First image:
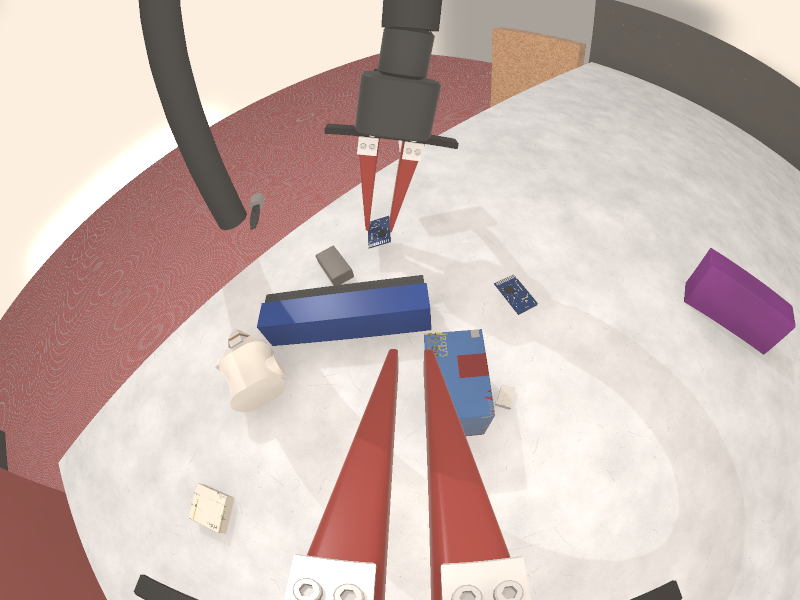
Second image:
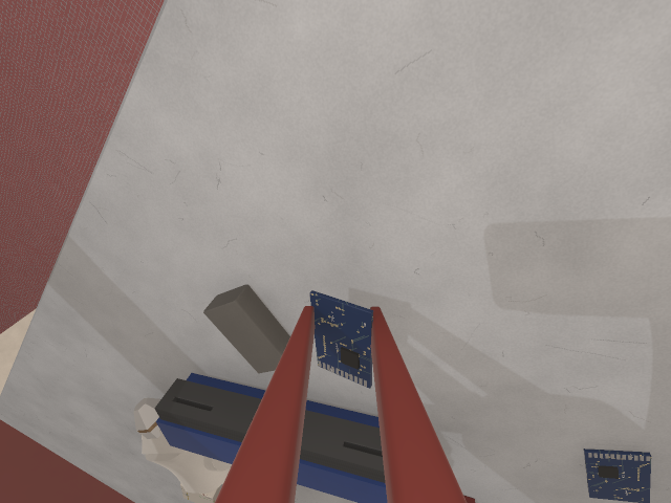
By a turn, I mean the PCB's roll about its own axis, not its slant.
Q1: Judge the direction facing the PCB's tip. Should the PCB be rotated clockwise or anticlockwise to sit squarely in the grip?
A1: clockwise

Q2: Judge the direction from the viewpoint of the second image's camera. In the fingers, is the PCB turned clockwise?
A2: yes

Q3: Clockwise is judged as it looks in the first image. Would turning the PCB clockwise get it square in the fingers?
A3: yes
